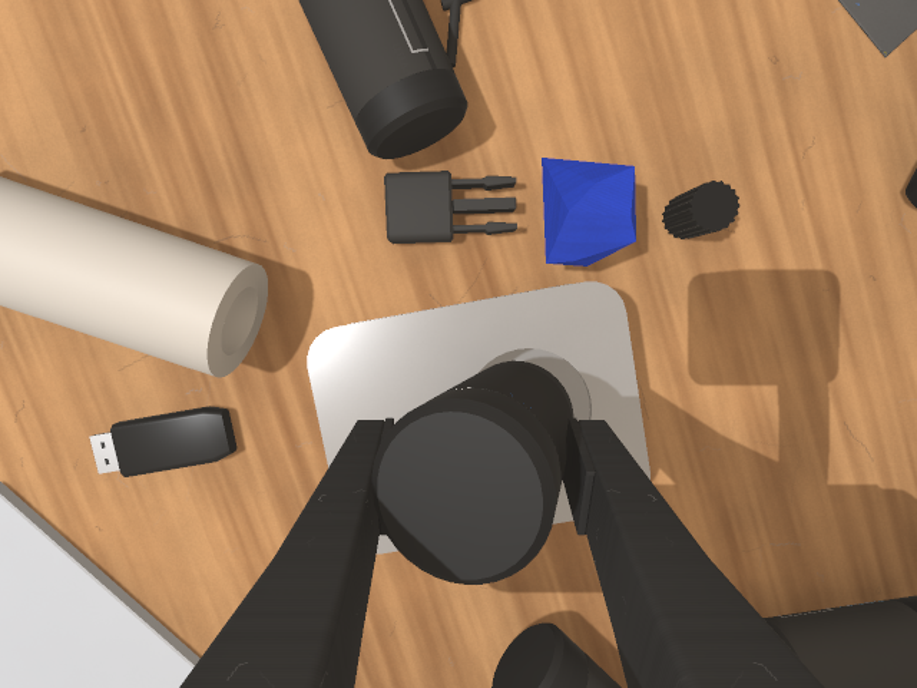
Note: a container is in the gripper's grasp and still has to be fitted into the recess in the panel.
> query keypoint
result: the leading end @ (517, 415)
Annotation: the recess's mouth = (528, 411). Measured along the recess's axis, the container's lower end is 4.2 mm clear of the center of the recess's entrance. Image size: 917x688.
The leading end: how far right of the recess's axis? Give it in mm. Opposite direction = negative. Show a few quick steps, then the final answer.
Leading end at (517, 415), recess at (528, 411)
Gap along the axis ≈ 4.2 mm
Pushed straight in, it lands at (515, 412)
Its miss has a component of 12.5 px left
Scale that way ≈ 3.13 px/mm
Offset = 12.5 / 3.13 = 4.0 mm
=> -4.0
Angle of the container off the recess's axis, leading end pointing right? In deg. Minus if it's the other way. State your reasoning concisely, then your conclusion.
Leading end at (517, 415)
50 mm back along its center line: (482, 462)
If it were straight, that would be at (544, 468)
The difference has a component of 61.1 px left
At about 4.63 px/mm, that's 61.1 / 4.63 = 13.2 mm
Its back end leans asin(13.2 / 50) = 15° that way, so its leading end points right
=> 15
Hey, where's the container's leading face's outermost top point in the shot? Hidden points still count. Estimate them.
(517, 366)
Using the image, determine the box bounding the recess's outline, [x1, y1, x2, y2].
[464, 348, 591, 473]
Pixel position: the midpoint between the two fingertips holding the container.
(480, 447)
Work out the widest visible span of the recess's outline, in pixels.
128 px
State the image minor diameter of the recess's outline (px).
124 px
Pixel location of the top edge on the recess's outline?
(529, 348)
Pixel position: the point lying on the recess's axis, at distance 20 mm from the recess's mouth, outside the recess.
(537, 427)
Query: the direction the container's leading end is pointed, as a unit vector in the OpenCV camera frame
[0.26, -0.08, 0.96]
